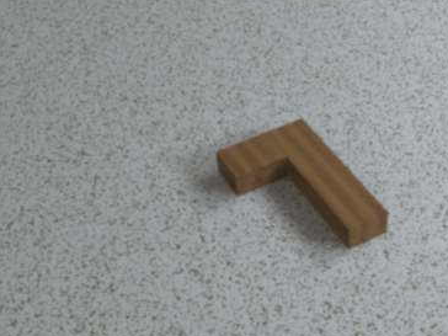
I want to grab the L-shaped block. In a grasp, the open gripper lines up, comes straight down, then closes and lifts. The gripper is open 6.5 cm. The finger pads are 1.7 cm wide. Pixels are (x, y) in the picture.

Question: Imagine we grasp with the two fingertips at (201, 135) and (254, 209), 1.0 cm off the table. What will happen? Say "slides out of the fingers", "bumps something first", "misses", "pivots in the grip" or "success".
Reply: success
